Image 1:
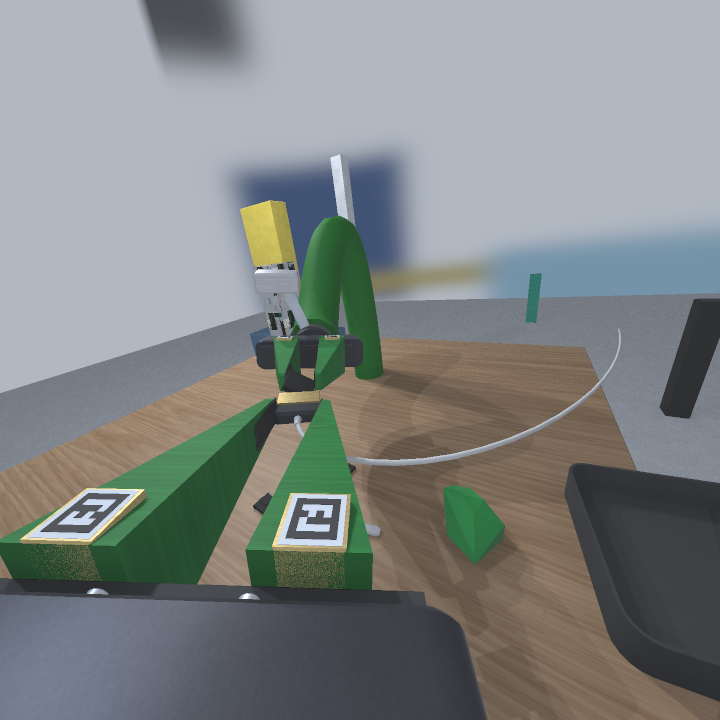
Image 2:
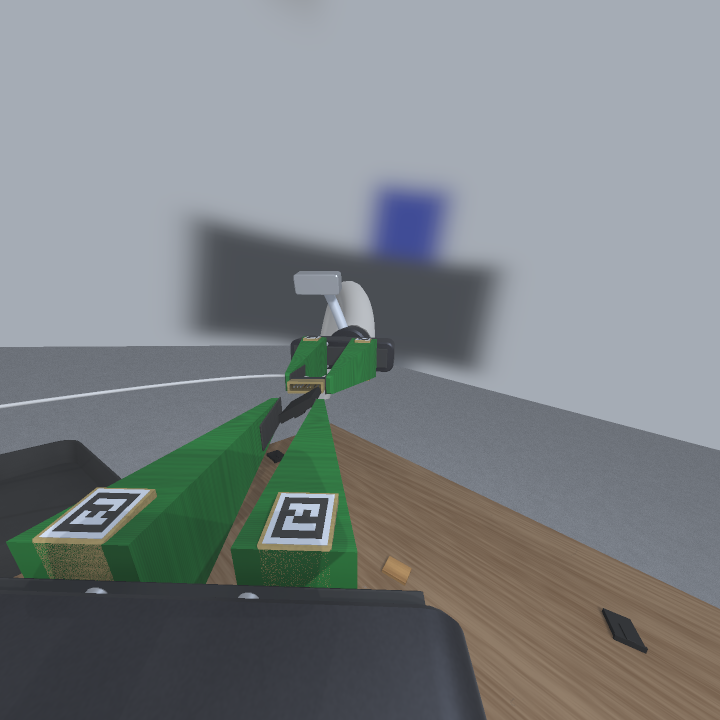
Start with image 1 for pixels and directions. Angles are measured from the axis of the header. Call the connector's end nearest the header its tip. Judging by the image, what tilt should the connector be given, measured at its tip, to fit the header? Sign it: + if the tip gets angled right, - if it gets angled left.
3°
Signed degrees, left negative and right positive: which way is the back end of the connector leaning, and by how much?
+3°
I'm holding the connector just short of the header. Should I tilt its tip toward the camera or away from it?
Away from the camera.
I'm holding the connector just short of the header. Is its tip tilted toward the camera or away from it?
Toward the camera.
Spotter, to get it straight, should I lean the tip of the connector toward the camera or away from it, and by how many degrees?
Away from the camera, 3°
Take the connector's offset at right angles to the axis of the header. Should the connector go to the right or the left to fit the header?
It should go to the right.
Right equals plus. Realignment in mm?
2 mm
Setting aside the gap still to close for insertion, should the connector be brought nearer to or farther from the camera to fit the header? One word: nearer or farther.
nearer
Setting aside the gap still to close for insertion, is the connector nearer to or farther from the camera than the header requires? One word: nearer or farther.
farther
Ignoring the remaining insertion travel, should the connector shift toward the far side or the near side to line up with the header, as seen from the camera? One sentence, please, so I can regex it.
It should shift toward the near side.
